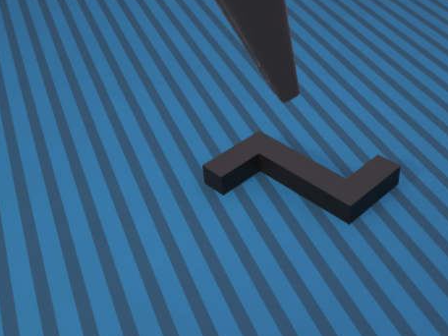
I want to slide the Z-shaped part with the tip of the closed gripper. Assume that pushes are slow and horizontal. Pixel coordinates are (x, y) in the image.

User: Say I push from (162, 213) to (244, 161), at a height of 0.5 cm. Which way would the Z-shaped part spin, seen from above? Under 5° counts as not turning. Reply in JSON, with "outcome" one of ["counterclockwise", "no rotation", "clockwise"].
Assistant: {"outcome": "clockwise"}
